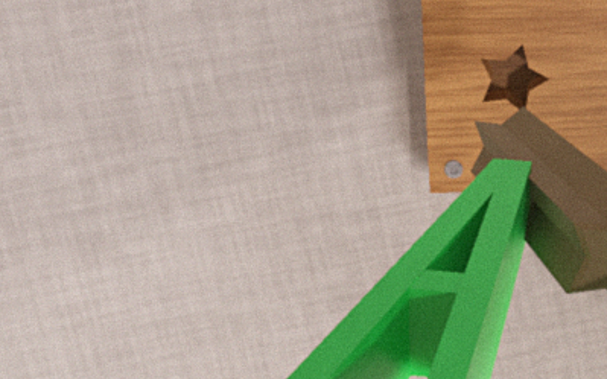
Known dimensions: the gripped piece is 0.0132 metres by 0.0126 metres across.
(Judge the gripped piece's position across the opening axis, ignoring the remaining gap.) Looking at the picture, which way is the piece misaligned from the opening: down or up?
Down

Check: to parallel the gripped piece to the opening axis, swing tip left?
no

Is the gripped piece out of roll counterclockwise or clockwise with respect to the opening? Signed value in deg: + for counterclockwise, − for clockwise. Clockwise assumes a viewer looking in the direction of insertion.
-6

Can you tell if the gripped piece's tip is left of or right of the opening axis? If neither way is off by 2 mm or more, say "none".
none

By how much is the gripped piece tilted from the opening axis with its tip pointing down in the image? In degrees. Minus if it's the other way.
-1

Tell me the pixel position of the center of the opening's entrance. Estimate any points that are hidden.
(512, 79)

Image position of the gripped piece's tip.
(506, 145)

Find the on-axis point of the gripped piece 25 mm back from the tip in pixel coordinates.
(544, 183)

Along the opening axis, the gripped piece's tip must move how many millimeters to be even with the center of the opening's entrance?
Unclear from nearly end-on: roughly 45 to 70 mm. A look from the side would settle it.

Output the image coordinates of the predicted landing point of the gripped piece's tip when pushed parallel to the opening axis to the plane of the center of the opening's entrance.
(512, 82)

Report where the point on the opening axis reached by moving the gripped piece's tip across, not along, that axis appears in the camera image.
(505, 141)
